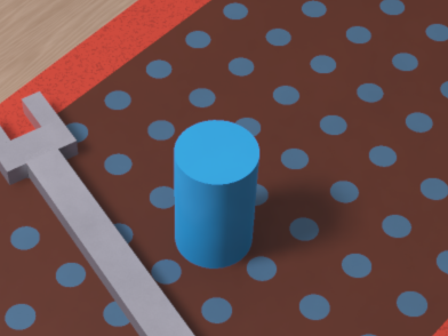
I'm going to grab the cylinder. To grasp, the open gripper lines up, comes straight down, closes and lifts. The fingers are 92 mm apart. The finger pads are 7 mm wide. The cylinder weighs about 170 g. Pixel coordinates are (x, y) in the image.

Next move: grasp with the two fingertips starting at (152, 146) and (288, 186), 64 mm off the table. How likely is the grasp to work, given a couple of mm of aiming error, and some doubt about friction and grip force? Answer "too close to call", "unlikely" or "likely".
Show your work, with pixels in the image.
Way in: clear.
The fingers overlap it by 23 mm from their tips.
Width at the pads: 50 mm
Once gripped, the pads press on it about 10° from head-on.
Weight: about 170 g
Center of mass: (215, 196), 8 mm horizontally from the middle of where it's gripped
The pads can hold that.
Answer: likely
